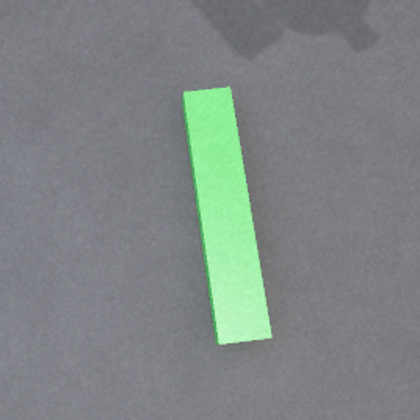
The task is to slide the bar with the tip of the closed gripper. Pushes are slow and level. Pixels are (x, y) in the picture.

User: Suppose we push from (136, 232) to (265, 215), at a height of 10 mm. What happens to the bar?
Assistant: It slides, and turns counterclockwise by about 30° (seen from above).

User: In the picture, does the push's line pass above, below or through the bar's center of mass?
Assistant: Below it

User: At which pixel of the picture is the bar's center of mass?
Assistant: (223, 210)
